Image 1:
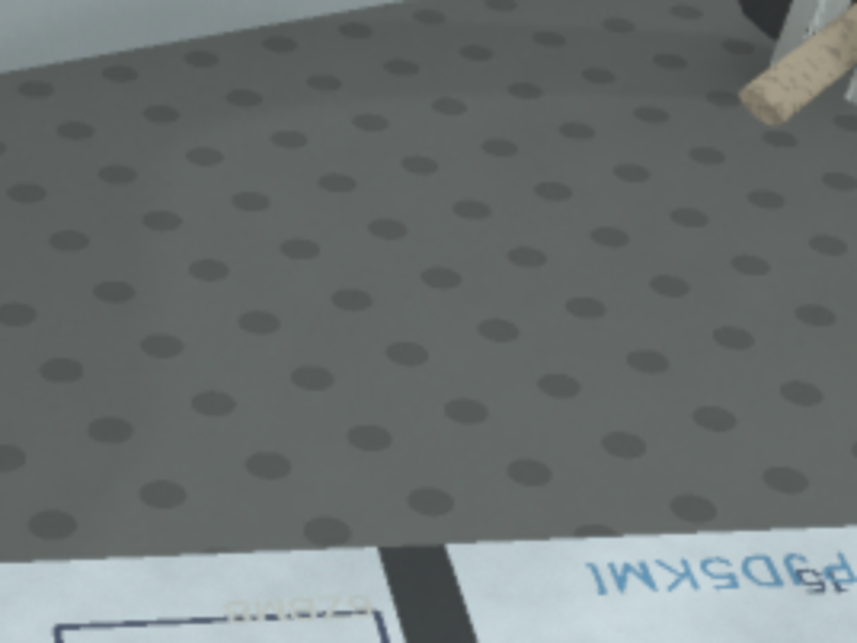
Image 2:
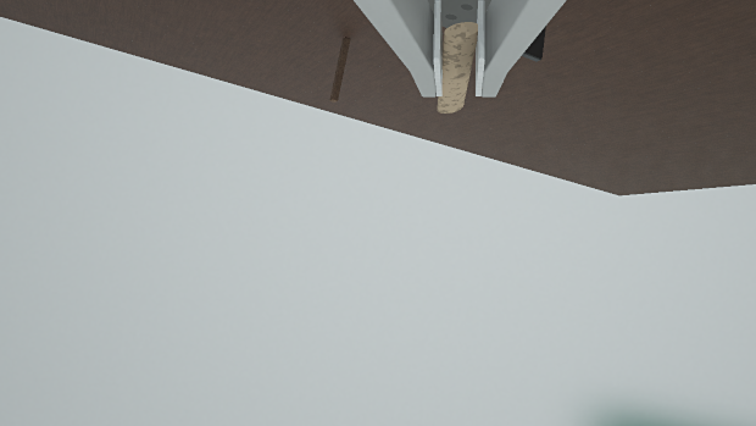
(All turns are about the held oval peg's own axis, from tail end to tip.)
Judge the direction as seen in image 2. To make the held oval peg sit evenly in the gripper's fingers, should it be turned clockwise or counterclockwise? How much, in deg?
15° clockwise
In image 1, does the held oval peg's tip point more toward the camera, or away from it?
toward
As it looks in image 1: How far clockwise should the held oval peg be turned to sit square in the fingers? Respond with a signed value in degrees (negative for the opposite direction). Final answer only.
-15
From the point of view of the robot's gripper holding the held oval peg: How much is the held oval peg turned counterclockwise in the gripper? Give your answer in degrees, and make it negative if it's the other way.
15
